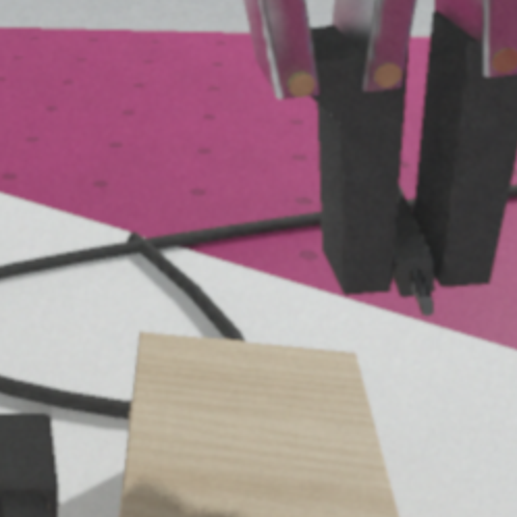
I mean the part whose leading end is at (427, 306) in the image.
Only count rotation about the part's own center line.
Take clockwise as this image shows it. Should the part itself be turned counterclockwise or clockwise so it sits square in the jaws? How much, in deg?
14° clockwise

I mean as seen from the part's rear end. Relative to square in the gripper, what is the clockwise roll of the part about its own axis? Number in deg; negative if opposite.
14

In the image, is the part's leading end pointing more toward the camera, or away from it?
Toward

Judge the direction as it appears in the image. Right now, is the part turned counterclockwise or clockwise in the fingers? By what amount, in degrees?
14° counterclockwise
